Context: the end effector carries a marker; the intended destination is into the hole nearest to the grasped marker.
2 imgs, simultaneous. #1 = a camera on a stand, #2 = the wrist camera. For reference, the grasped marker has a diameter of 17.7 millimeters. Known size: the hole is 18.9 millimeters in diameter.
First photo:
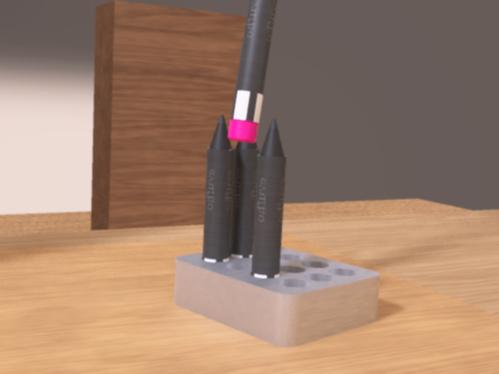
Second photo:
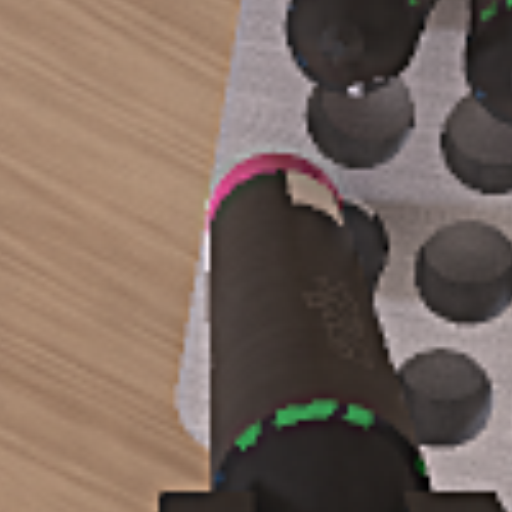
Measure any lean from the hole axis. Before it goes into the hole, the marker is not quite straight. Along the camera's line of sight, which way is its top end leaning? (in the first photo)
Away from the camera

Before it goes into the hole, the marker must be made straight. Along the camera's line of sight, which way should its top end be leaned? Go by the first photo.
Toward the camera

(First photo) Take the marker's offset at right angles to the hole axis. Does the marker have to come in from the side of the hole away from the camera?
No

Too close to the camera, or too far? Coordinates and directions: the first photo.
Too close.

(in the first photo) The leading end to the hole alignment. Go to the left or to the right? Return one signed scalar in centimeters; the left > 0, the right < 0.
-0.27

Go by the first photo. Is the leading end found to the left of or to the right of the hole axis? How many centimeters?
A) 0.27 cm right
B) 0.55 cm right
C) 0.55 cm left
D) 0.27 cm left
D

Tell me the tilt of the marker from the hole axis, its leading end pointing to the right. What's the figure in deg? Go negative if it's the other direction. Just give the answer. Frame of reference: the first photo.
-6

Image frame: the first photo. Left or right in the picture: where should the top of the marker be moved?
Left
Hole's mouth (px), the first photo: (239, 266)
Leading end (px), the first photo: (241, 140)
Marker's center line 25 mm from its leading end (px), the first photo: (247, 101)
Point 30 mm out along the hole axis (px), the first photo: (241, 220)
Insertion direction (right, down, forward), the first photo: [-0.05, 0.99, 0.13]
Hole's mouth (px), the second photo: (360, 115)
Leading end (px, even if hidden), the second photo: (275, 217)
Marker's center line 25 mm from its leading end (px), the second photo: (282, 264)
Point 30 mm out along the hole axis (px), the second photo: (346, 145)
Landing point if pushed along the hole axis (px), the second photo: (329, 118)
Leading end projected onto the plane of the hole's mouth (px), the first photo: (235, 267)

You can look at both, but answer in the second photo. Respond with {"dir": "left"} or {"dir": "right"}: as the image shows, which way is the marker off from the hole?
{"dir": "left"}

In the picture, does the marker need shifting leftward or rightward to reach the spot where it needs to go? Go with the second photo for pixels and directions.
It needs shifting rightward.
